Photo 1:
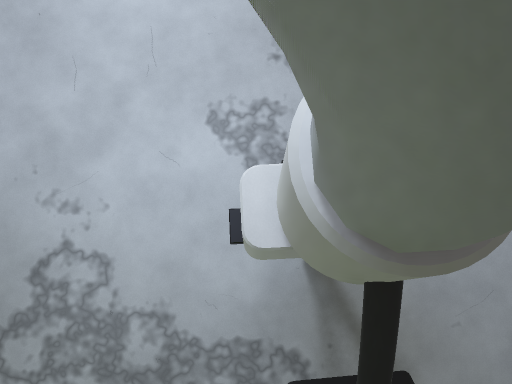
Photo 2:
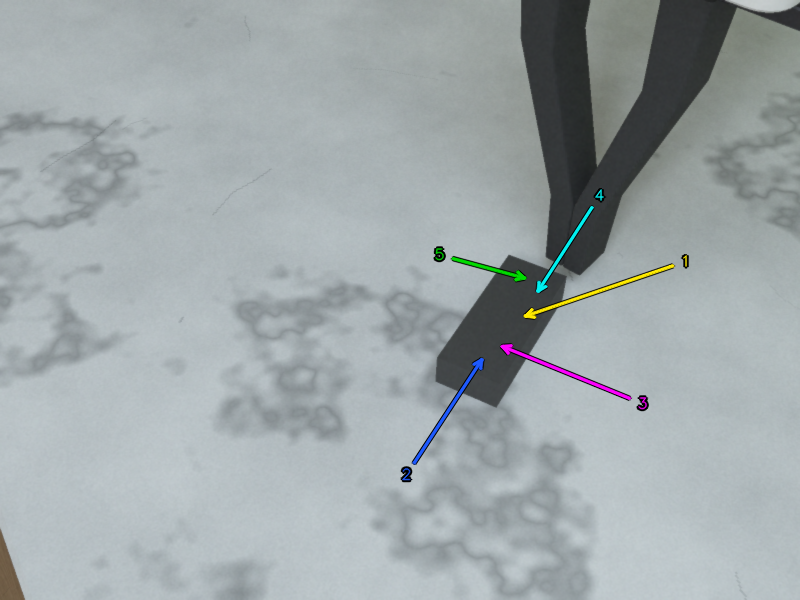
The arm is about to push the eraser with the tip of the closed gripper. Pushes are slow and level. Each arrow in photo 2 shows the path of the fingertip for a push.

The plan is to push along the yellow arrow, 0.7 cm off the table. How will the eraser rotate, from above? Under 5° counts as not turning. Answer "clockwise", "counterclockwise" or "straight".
counterclockwise

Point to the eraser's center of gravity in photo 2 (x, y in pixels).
(502, 327)
